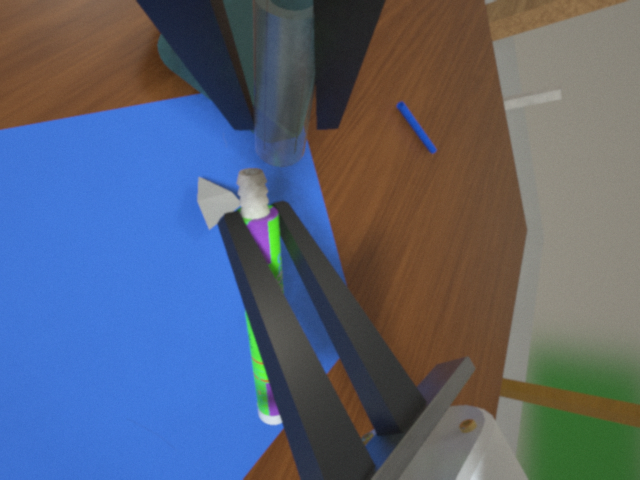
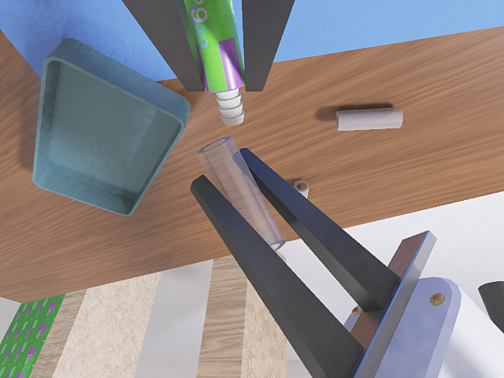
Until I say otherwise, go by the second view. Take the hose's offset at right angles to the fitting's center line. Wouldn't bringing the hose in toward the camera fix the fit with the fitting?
No
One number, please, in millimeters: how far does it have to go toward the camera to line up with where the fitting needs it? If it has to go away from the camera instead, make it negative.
-2.6 mm
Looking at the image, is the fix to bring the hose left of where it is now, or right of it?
The fix is to bring it right.
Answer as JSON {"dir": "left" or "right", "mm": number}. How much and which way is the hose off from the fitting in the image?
{"dir": "left", "mm": 9.5}
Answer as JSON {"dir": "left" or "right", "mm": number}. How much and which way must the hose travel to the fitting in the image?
{"dir": "right", "mm": 9.5}
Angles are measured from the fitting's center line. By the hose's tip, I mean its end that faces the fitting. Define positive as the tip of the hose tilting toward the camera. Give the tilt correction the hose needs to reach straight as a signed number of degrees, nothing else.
32
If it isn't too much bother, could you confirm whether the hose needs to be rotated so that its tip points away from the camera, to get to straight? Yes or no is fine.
No
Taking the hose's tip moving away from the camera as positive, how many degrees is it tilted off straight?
32°
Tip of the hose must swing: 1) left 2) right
2
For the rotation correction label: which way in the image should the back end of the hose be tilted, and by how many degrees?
Left, 14°
